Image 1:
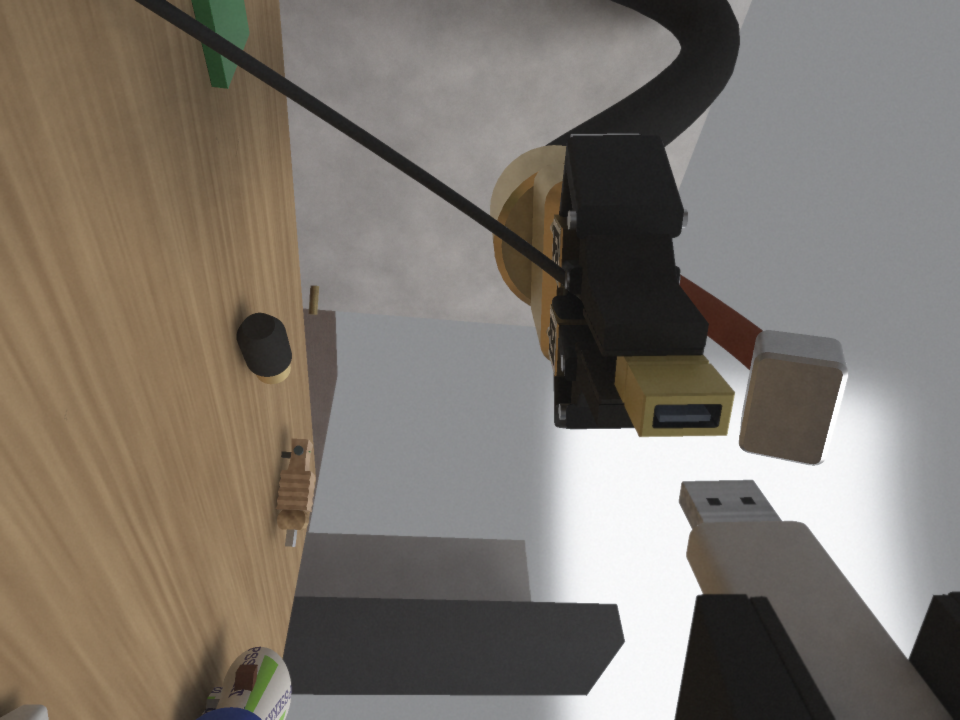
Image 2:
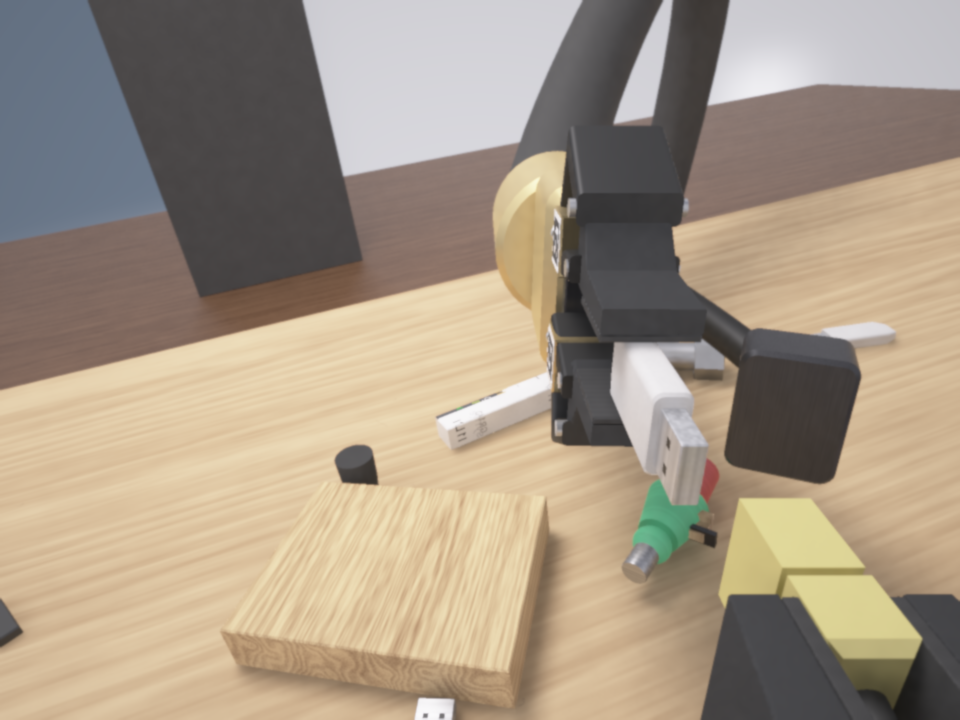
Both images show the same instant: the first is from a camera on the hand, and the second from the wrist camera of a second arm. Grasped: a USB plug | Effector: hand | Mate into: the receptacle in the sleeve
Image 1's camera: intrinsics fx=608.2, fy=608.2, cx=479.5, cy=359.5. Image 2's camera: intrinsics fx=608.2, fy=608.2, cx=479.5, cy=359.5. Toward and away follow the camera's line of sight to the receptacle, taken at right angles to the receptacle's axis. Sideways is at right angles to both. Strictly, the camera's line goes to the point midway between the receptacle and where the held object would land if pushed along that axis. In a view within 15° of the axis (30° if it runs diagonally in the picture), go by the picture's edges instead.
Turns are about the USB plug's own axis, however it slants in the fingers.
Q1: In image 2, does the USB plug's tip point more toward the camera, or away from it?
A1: Toward
